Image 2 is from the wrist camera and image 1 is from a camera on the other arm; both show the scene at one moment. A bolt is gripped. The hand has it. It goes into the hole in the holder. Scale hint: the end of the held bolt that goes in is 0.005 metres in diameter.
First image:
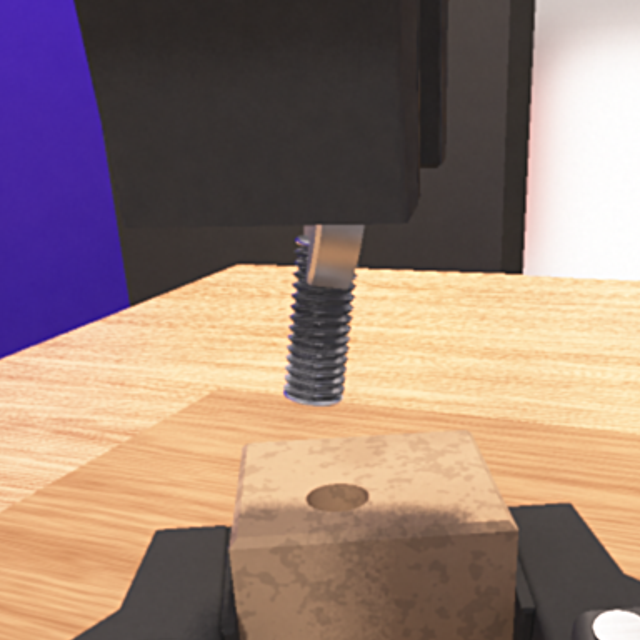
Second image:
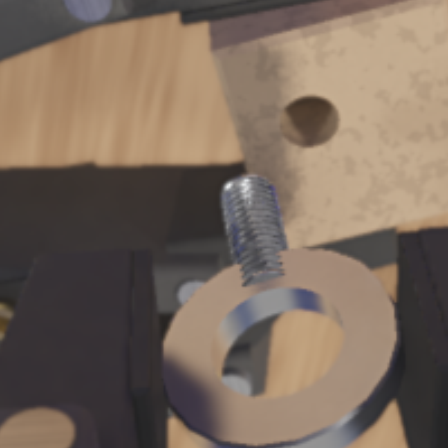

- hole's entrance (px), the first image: (337, 497)
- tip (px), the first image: (313, 397)
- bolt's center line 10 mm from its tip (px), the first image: (325, 269)
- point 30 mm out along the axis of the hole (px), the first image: (317, 146)
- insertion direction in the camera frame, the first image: [0.03, 0.88, 0.48]
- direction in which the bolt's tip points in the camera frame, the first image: [-0.12, 0.90, 0.42]
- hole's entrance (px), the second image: (309, 121)
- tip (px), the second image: (248, 194)
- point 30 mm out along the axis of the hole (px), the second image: (348, 320)
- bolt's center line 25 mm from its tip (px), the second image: (295, 419)
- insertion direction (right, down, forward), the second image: [-0.07, -0.60, 0.80]
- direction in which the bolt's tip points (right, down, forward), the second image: [-0.15, -0.70, 0.70]
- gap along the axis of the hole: 12.1 mm
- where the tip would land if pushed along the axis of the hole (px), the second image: (241, 124)
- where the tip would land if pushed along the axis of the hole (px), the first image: (322, 531)

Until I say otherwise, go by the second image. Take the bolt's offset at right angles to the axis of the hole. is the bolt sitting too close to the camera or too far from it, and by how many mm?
too close to the camera, 0.9 mm

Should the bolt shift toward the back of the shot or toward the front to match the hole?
Toward the back

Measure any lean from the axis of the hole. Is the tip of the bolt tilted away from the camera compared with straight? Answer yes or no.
no
